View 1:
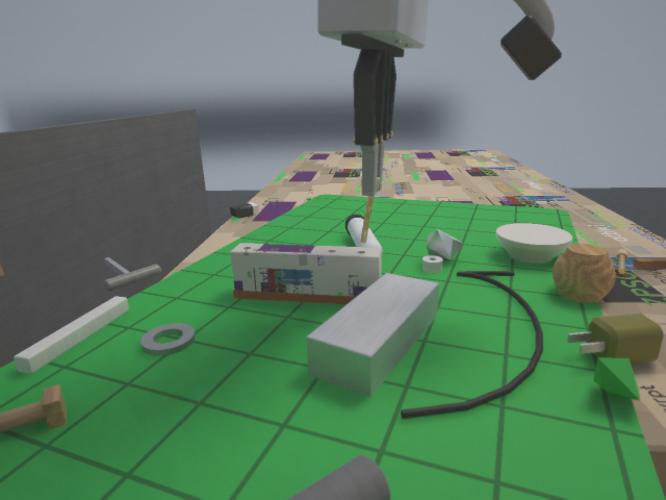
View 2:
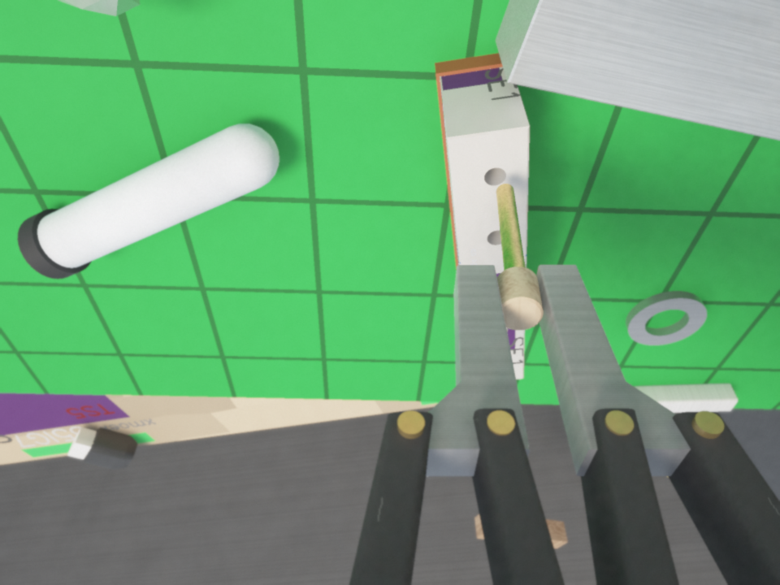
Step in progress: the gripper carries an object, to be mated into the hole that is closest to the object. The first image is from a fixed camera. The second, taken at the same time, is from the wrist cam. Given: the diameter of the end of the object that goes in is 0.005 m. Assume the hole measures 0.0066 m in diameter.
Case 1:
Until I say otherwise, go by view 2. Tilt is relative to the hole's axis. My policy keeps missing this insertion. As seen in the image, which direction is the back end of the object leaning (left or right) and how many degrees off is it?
Left, 2.7 degrees
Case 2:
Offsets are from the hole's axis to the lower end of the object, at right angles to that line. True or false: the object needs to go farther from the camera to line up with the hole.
True
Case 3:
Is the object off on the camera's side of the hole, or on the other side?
the camera's side
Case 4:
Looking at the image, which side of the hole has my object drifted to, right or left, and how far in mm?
Right, 1.9 mm
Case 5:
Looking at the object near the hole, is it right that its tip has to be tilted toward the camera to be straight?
Yes
